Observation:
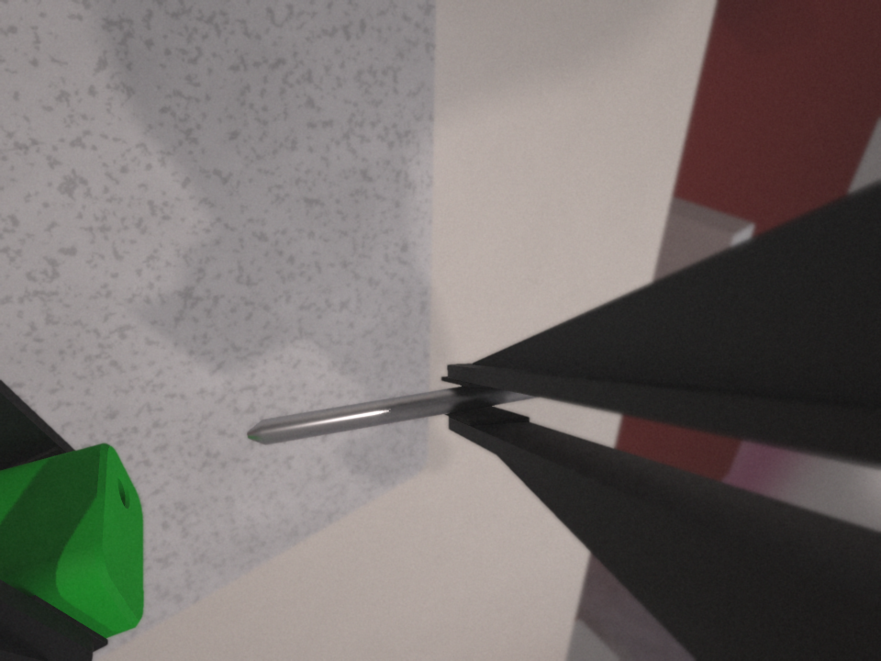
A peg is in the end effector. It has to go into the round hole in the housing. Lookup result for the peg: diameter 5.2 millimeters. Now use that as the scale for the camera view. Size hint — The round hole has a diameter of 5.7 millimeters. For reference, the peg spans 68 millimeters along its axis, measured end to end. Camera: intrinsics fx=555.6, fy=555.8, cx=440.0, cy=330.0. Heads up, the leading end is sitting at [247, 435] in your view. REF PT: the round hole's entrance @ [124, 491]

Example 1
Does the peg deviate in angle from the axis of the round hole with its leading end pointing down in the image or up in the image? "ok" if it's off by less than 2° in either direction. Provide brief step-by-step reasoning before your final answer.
Leading end at [247, 435]
50 mm back along its center line: [489, 393]
If it were straight, that would be at [473, 370]
The difference has a component of 26.8 px down in the image
At about 4.56 px/mm, that's 26.8 / 4.56 = 5.9 mm
Its rear end leans asin(5.9 / 50) = 7° that way, so its leading end points up in the image
Answer: Up
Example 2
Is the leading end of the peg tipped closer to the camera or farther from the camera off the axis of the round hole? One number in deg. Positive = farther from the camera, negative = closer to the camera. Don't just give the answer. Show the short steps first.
If it were straight, the peg would be seen about 88° from end-on
It's seen about 79° from end-on
Its rear end leans 88 - 79 = 9° closer to the camera, so its leading end points farther from the camera
Answer: 9
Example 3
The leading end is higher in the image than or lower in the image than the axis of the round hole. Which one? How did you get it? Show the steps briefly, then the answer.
Leading end at [247, 435], round hole at [124, 491]
Gap along the axis ≈ 24.6 mm
Pushed straight in, it lands at [110, 474]
Its miss has a component of 19.9 px up in the image
Scale that way ≈ 5.31 px/mm
Offset = 19.9 / 5.31 = 3.7 mm
Answer: Higher
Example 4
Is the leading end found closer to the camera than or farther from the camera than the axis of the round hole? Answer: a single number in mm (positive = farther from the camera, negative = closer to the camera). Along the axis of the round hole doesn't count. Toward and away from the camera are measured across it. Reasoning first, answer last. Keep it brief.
Leading end at [247, 435], round hole at [124, 491]
Gap along the axis ≈ 24.6 mm
Pushed straight in, it lands at [110, 474]
Its miss has a component of 9.3 px closer to the camera
Scale that way ≈ 1.45 px/mm
Offset = 9.3 / 1.45 = 6.4 mm
Answer: -6.4
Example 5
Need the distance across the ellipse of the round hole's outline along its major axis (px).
29 px
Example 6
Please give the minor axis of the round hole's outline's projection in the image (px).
8 px
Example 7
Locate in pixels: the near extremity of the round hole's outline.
[120, 492]
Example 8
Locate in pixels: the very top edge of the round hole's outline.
[120, 477]
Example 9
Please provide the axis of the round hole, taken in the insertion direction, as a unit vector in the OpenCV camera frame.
[-0.92, 0.23, -0.32]
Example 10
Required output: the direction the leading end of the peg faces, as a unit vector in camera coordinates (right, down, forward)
[-0.98, 0.15, -0.16]
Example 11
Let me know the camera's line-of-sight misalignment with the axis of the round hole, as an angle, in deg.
77°
